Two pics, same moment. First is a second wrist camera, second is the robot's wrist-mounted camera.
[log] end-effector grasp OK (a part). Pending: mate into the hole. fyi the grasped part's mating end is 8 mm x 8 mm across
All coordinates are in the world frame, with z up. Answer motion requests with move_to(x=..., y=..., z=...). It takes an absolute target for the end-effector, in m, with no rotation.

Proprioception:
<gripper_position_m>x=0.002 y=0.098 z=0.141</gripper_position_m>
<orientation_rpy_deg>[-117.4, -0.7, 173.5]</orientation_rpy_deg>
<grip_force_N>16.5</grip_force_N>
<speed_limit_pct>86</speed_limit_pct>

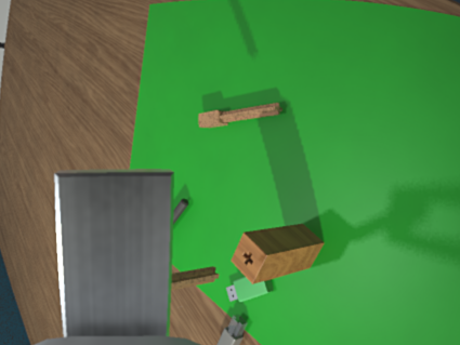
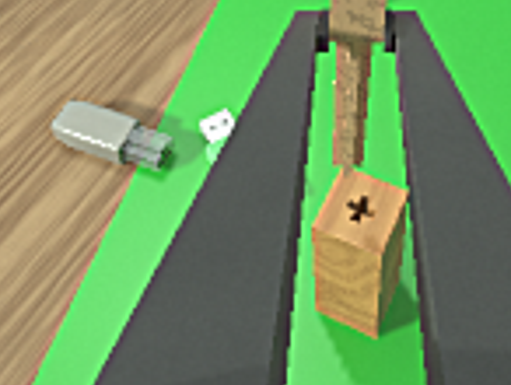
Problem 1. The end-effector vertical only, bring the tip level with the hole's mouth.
move_to(x=0.002, y=0.098, z=0.114)

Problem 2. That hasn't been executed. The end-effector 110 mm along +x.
move_to(x=0.112, y=0.098, z=0.141)
